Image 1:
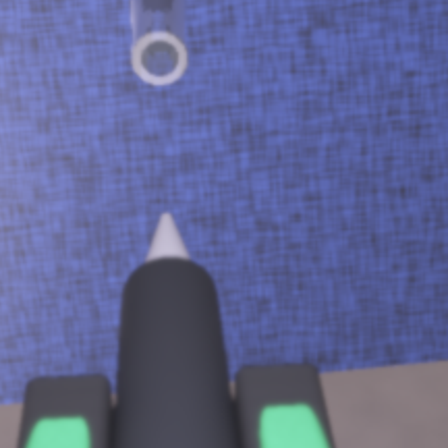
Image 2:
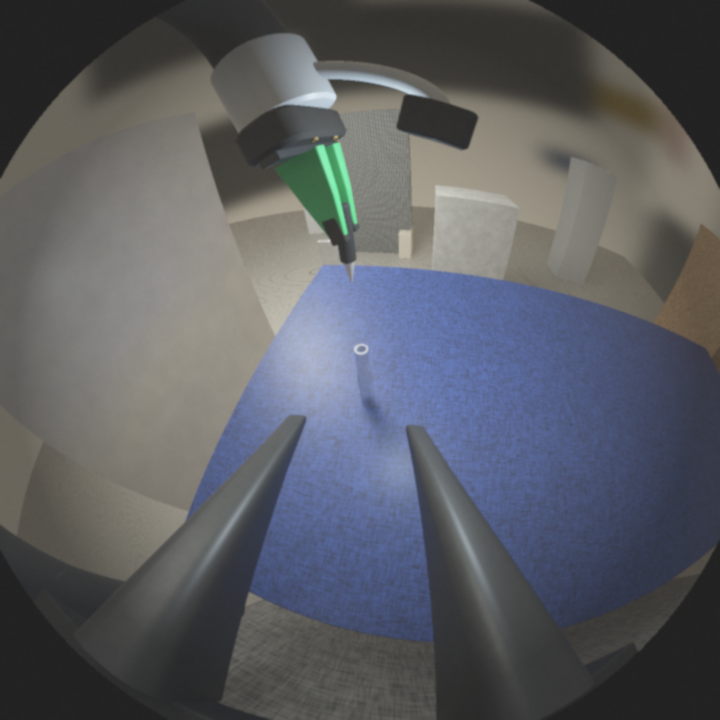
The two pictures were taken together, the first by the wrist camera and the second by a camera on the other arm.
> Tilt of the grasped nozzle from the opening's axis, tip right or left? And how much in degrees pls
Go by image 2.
0°
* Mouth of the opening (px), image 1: (159, 58)
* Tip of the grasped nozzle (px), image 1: (166, 218)
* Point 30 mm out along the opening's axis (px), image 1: (161, 96)
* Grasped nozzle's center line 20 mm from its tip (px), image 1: (169, 288)
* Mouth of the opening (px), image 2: (361, 349)
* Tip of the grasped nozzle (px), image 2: (351, 281)
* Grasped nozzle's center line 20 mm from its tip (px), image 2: (348, 261)
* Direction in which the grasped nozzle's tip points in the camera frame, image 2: [0.10, 0.63, 0.77]
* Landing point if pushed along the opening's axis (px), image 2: (361, 349)
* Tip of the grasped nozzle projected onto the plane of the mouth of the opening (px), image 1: (159, 58)
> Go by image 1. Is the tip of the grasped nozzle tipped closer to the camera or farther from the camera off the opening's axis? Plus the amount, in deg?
0°
